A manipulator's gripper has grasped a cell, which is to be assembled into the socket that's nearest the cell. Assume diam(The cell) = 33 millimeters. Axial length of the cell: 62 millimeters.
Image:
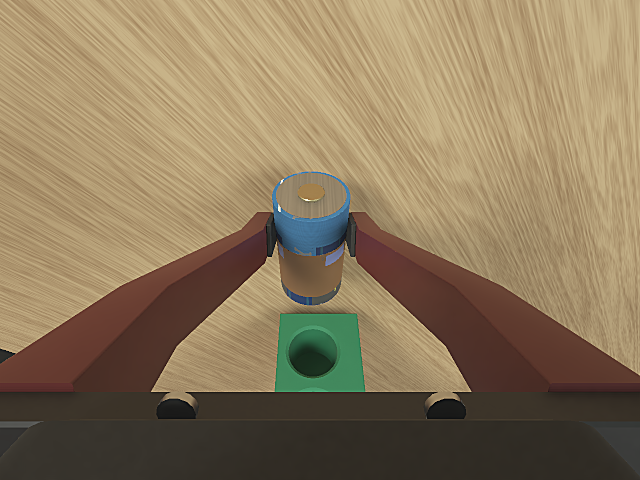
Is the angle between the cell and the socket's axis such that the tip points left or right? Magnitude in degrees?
0°
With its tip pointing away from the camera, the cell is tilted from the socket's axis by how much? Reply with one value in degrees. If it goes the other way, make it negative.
0
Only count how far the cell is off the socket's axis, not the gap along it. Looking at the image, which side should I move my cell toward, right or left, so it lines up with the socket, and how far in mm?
Right, 1.3 mm
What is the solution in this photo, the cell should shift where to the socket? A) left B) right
B
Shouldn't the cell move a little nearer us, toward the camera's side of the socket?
Yes
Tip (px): (311, 279)
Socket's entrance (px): (313, 350)
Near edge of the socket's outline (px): (312, 375)
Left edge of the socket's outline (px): (288, 350)
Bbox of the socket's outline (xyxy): [288, 328, 337, 375]
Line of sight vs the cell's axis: 36°
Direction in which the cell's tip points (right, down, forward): [0.00, 0.69, 0.72]
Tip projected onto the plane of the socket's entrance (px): (311, 346)
